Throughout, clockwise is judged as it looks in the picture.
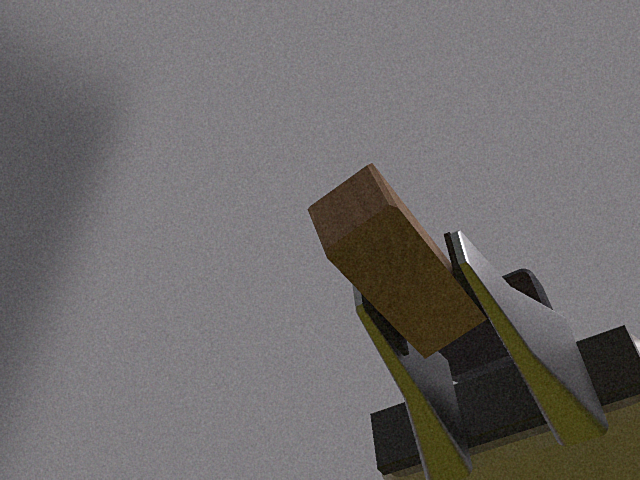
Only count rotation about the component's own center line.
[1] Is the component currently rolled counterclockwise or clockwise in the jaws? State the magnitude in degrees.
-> 12.2° counterclockwise
